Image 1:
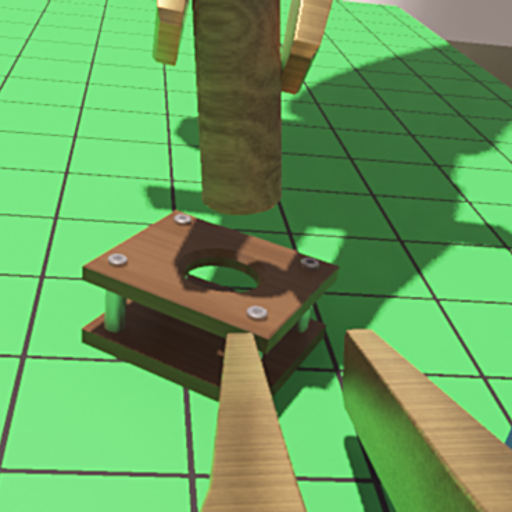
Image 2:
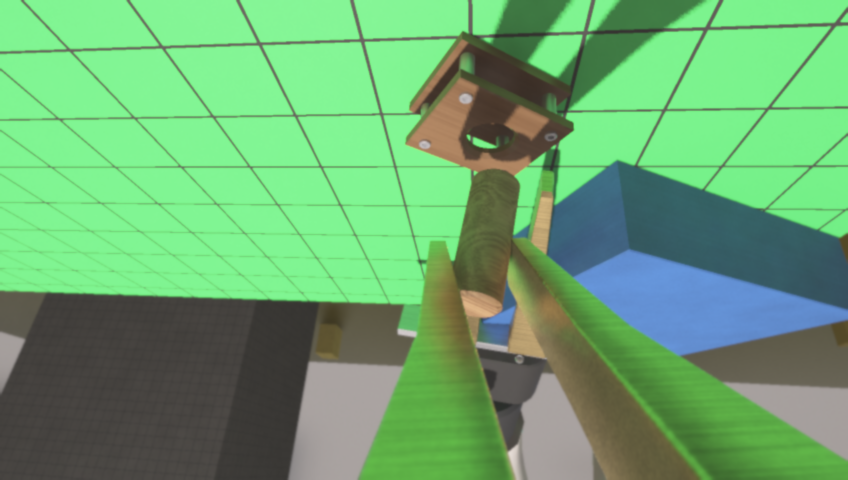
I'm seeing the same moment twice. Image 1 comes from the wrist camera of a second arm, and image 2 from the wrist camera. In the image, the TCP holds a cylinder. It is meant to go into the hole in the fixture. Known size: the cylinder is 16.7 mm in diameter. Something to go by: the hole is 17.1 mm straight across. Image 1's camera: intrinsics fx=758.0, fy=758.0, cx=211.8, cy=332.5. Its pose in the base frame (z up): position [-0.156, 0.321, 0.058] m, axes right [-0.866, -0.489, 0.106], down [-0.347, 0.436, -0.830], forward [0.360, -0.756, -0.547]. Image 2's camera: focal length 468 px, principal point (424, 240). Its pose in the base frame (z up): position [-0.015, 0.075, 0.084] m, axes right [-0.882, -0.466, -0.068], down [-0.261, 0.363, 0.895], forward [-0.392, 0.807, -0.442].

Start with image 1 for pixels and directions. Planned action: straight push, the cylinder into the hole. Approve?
Not yet. Tilt the cylinder's rear end 9° right and 3° closer to the camera, pivoting on its leading end. Shift the cylinder 2 mm left. Then guide it straight in.
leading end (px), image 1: (241, 203)
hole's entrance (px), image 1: (223, 269)
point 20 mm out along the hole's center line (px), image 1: (234, 185)
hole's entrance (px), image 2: (490, 142)
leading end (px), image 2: (496, 182)
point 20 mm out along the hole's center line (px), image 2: (490, 189)
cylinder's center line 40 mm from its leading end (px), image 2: (476, 286)
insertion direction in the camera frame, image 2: [0.07, -0.89, 0.44]
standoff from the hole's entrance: 17 mm
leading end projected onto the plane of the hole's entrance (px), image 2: (496, 143)
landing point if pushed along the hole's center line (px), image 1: (232, 271)
